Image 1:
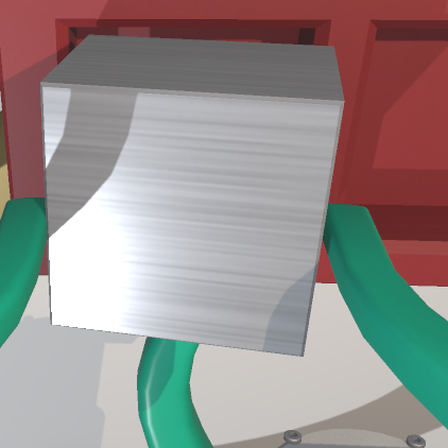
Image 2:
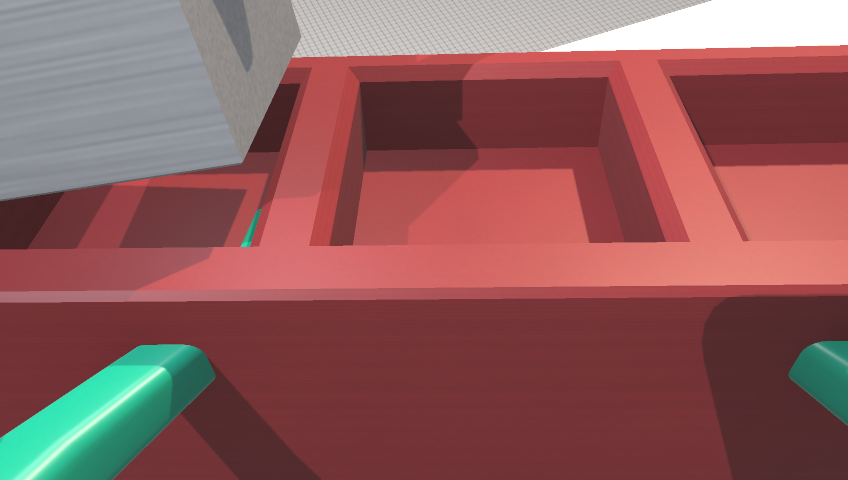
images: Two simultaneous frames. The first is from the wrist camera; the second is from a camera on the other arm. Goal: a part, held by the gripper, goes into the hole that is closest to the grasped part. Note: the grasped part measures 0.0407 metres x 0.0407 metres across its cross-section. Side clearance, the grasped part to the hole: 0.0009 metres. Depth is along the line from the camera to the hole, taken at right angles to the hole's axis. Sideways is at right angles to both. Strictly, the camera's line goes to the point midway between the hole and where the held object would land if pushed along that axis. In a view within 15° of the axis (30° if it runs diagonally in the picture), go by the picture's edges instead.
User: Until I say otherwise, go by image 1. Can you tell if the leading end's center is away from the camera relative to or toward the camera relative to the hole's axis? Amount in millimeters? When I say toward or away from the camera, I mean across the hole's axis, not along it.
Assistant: Toward, 0.2 mm
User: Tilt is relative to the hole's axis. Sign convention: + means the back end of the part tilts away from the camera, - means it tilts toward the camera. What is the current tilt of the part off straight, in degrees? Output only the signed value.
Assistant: -6
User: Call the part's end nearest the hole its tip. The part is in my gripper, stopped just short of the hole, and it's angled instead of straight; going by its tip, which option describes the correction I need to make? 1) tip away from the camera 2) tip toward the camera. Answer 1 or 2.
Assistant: 2
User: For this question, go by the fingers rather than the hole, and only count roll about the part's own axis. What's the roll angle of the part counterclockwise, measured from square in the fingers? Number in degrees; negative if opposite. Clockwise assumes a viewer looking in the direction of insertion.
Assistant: 0
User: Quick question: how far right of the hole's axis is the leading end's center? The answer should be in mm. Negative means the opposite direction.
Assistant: 2.6
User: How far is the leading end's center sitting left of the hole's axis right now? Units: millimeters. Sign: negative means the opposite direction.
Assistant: -2.6
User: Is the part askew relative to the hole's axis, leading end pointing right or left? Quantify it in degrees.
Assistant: Right, 8 deg
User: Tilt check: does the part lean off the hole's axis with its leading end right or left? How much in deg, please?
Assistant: Right, 8 deg
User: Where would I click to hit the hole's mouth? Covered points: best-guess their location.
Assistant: (185, 144)
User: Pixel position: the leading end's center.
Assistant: (200, 153)
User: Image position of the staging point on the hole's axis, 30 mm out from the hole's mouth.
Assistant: (190, 229)
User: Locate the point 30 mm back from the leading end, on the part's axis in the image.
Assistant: (178, 227)
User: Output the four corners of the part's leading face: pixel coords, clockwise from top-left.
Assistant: (92, 36), (330, 48), (299, 261), (93, 239)
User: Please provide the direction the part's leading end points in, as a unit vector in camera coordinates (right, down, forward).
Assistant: [0.22, -0.48, 0.85]
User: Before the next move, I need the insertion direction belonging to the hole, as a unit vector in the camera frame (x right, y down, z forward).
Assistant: [0.07, -0.56, 0.83]
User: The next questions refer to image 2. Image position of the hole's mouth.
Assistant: (136, 144)
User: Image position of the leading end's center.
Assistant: (145, 114)
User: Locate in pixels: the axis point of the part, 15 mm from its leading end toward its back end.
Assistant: (98, 14)
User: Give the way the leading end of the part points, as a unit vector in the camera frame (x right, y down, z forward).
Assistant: [0.19, 0.79, 0.58]
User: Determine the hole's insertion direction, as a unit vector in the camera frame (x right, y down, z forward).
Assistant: [0.04, 0.75, 0.66]
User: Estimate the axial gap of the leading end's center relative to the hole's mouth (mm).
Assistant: 4.8 mm
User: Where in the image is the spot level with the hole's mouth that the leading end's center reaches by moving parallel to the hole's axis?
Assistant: (154, 142)
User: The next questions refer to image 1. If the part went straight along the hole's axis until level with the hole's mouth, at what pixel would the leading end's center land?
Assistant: (199, 142)
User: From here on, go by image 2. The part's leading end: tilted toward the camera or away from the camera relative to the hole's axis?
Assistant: Toward
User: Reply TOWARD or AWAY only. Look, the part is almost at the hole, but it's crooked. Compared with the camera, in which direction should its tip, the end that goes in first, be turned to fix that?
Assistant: AWAY
